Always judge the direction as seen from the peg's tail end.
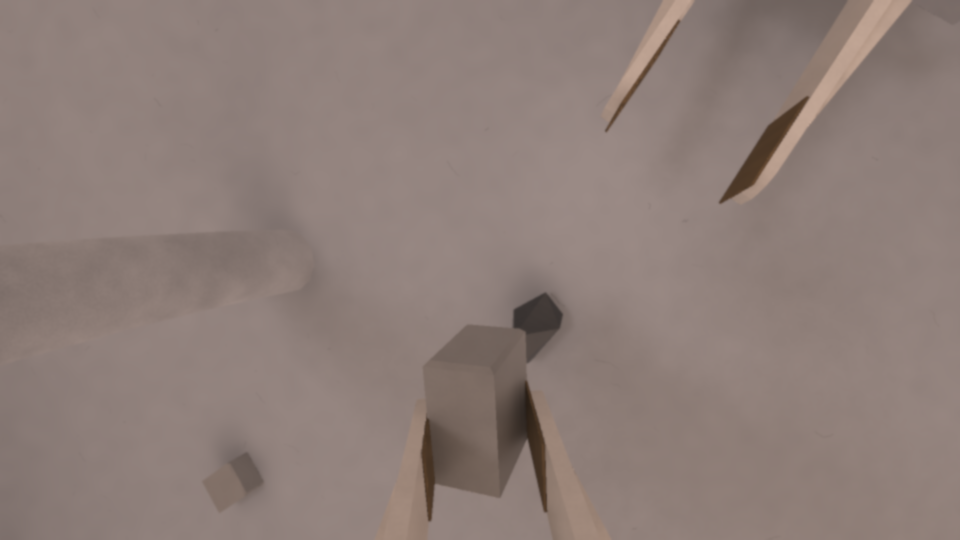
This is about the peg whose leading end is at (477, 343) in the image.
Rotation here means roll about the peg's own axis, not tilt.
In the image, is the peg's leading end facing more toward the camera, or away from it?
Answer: toward

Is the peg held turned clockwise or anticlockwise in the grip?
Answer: anticlockwise

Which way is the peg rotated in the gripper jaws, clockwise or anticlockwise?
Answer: anticlockwise
